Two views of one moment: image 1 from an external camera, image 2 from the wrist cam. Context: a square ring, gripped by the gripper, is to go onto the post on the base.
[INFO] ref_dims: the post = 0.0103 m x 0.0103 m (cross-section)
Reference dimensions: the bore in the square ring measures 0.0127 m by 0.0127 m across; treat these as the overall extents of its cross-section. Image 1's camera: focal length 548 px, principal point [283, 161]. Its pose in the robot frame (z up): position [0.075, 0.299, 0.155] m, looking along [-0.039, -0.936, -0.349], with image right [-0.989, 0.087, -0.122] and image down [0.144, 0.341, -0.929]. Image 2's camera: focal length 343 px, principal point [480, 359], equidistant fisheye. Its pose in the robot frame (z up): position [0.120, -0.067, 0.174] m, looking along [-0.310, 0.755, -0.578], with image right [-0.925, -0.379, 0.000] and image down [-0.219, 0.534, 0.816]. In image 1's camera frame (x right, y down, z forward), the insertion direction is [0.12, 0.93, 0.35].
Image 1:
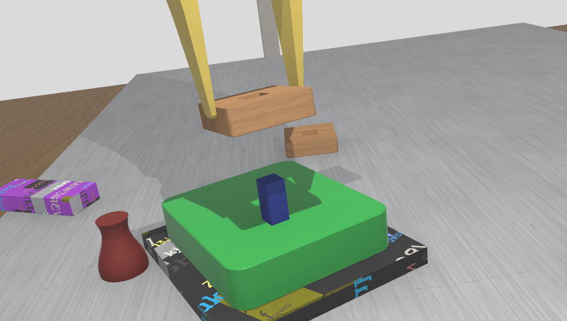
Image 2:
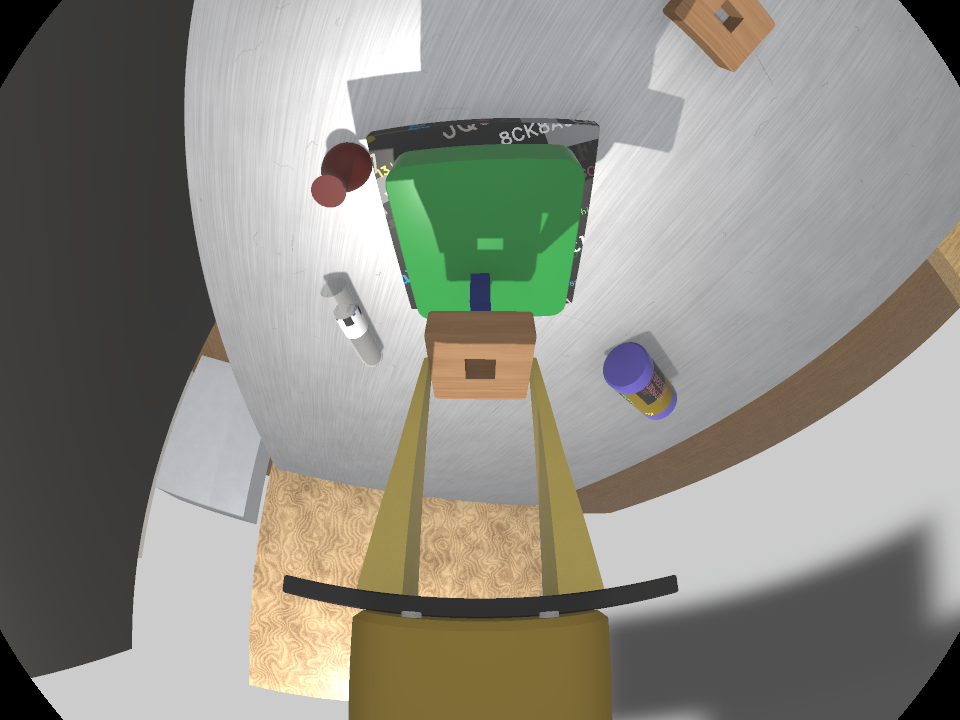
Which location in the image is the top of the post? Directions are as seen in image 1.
[270, 179]

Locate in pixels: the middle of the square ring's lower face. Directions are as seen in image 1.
[257, 121]

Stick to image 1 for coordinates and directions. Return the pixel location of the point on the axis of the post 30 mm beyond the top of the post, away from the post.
[261, 120]

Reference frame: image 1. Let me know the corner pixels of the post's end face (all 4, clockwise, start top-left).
[255, 179], [273, 173], [284, 178], [265, 185]

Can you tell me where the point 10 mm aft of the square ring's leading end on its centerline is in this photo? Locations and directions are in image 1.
[253, 101]

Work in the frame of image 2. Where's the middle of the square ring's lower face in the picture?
[480, 347]

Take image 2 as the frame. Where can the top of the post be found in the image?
[480, 309]

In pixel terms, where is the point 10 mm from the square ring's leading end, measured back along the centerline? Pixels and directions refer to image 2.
[480, 364]

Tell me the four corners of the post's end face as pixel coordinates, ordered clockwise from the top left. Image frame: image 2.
[469, 302], [490, 301], [491, 315], [471, 316]

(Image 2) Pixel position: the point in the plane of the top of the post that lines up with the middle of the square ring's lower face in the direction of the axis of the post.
[480, 302]

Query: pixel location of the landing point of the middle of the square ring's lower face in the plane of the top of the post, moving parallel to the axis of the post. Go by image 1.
[265, 176]

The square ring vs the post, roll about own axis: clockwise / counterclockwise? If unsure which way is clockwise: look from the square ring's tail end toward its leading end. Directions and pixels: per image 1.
clockwise

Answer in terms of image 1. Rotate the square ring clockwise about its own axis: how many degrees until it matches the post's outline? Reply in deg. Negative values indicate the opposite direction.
-3

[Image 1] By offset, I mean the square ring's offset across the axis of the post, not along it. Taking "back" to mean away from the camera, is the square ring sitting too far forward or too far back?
too far back

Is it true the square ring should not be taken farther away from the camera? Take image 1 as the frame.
Yes

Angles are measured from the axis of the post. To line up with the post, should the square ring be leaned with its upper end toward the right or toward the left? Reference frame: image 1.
Its upper end should be leaned toward the right.

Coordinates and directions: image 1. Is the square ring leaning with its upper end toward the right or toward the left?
Its upper end is leaning toward the left.

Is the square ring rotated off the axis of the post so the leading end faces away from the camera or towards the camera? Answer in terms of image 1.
towards

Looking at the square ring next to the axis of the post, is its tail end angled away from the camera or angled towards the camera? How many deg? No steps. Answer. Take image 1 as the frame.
6° away

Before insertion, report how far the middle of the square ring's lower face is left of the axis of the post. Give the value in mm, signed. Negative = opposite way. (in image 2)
0.0
